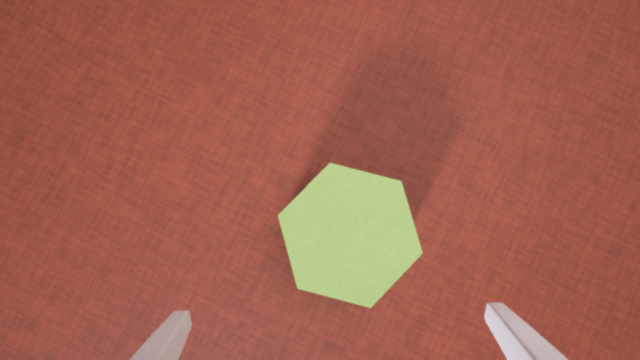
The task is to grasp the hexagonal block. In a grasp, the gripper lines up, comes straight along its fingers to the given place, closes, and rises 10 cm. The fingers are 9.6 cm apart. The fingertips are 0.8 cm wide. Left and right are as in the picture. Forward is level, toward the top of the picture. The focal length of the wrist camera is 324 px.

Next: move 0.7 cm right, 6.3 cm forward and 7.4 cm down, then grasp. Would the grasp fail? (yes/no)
yes

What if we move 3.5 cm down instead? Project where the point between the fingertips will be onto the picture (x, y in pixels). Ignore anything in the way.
(333, 286)

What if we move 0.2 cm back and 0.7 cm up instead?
(339, 329)

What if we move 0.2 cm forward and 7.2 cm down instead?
(330, 264)

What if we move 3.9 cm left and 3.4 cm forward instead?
(220, 209)
